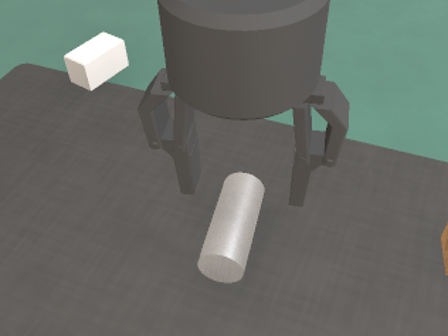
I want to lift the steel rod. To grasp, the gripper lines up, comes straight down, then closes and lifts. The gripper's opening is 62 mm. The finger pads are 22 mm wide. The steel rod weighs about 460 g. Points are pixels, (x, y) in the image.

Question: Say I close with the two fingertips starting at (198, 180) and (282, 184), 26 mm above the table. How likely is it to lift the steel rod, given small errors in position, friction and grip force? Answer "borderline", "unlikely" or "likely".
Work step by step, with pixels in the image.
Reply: Way in: clear.
The fingers overlap it by 5 mm from their tips.
They meet a corner or a slope.
That's too steep for friction to hold.
Answer: unlikely
